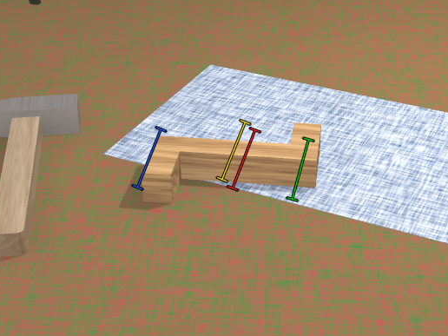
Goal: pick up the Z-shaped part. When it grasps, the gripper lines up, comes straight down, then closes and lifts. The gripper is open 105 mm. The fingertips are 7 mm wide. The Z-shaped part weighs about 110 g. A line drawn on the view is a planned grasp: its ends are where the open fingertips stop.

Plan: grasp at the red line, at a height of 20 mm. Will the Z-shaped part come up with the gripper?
Yes
